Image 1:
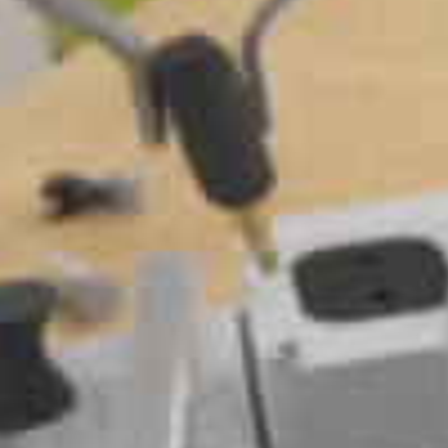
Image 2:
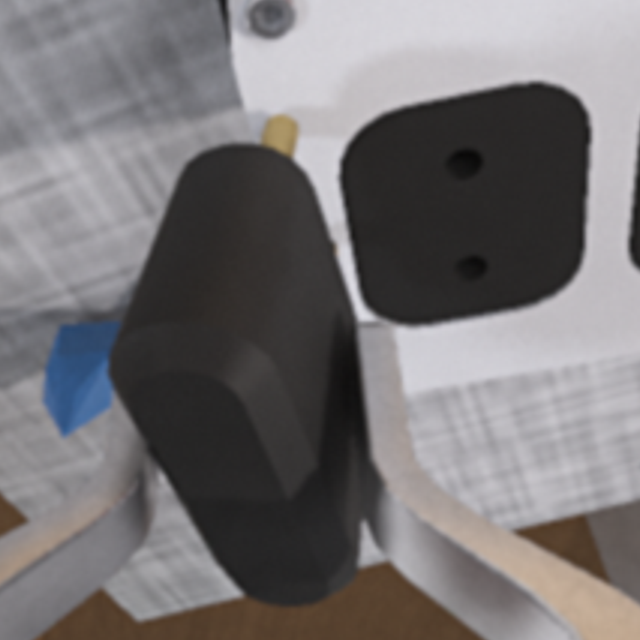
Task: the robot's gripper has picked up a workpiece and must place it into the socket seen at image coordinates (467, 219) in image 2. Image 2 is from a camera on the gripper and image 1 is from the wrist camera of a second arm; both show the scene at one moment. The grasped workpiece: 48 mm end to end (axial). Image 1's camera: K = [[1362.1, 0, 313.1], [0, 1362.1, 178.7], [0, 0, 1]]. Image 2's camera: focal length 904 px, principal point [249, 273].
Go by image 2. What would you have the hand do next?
Tilt the workpiece's back end 11° right and 5° to the far side, pivoting on its tip. Twist it 6° clockwise, as seen from its back end. Move the workpiece 19.8 mm right and 14.1 mm to the far side. Then push it straight in.
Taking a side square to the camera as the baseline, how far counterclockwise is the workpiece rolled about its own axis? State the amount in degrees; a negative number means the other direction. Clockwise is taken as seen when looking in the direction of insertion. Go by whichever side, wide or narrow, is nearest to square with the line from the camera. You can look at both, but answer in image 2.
25
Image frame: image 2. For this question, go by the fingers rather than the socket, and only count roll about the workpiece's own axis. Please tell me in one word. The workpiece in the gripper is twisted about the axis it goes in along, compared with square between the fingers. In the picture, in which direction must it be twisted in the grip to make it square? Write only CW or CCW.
CW
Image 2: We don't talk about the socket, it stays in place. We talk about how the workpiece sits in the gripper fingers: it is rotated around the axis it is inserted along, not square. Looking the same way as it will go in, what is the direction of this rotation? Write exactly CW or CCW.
CCW
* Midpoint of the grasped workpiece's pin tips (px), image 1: [264, 260]
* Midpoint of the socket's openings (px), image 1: [373, 277]
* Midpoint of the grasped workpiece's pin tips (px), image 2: [303, 189]
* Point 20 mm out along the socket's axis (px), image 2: [504, 324]
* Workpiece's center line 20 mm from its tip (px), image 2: [281, 294]
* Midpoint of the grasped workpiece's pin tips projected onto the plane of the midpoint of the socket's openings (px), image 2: [301, 179]
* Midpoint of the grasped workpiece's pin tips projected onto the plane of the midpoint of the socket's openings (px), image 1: [265, 270]
